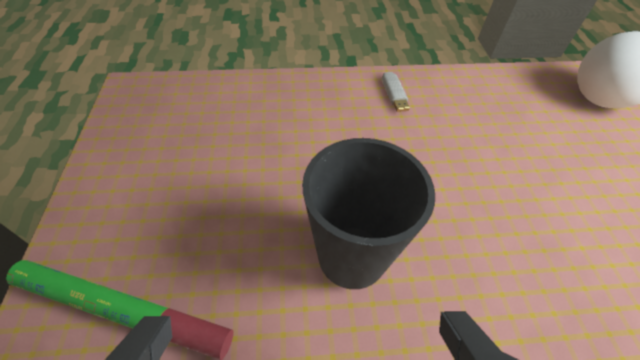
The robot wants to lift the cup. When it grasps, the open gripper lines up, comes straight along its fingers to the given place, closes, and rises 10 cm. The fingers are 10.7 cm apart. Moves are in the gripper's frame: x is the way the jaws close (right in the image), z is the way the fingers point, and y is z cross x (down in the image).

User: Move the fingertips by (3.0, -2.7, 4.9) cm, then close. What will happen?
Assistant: It's held firmly, and lifts cleanly.
